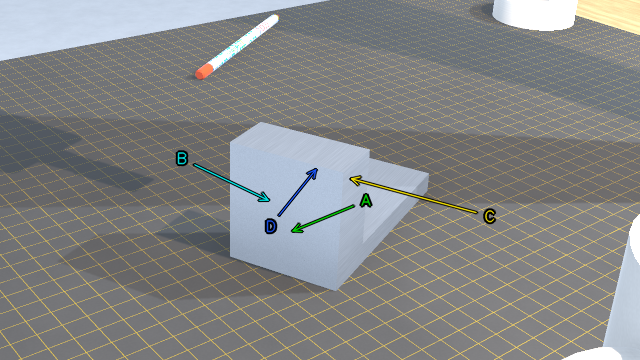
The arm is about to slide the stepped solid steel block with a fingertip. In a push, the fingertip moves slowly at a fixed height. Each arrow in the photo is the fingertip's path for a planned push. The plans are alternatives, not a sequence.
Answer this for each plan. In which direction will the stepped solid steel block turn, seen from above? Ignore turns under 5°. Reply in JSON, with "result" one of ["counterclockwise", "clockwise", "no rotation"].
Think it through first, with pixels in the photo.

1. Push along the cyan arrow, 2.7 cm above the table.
Center of mass: (317, 203)
Path: (194, 164) to (268, 200)
Looking along the push, its line passes 2.4 cm right of the center of mass.
Pushing on the right turns it counterclockwise.
Answer: {"result": "counterclockwise"}

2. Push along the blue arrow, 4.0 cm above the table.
Center of mass: (317, 203)
Path: (279, 215) to (315, 169)
Looking along the push, its line passes 0.1 cm right of the center of mass.
That leaves almost no lever to turn it.
Answer: {"result": "no rotation"}
